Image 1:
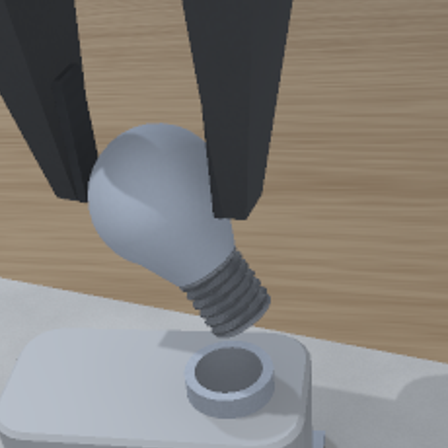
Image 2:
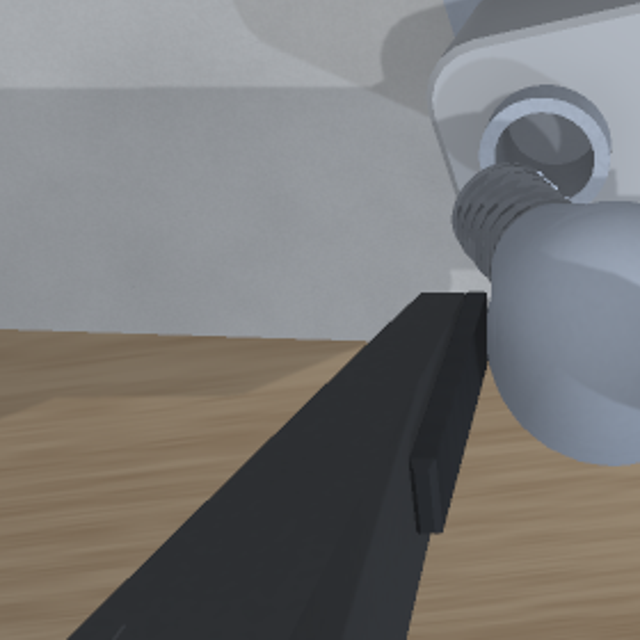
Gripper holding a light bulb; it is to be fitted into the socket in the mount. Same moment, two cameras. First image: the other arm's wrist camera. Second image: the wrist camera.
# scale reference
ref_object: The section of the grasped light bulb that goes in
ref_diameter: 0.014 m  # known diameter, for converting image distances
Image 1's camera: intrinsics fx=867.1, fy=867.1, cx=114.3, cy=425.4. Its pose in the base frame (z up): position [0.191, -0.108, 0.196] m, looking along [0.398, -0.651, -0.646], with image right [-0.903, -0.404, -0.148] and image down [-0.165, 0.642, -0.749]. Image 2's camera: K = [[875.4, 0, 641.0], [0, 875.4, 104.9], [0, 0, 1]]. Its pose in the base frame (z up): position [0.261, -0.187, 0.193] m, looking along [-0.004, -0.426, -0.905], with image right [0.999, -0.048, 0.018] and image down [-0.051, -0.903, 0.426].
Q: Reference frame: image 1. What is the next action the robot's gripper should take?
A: Tilt the light bulb's back end 28 deg right and 15 deg to the near side, pivoting on its leading end. Move the light bulb 4.0 mm left and 1.4 mm to the far side. Then push it straight in.
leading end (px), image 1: (243, 317)
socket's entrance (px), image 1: (228, 369)
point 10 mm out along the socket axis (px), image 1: (224, 333)
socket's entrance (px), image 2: (544, 159)
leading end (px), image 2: (500, 208)
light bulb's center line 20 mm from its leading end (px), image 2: (570, 281)
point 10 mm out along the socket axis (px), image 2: (537, 189)
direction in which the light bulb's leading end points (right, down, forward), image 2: [-0.52, -0.32, 0.79]
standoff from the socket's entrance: 14.9 mm
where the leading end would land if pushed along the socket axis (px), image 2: (515, 161)
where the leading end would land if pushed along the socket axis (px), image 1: (247, 372)
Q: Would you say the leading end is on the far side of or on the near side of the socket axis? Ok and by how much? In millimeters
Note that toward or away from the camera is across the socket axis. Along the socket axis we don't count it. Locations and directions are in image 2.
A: 1.6 mm to the far side
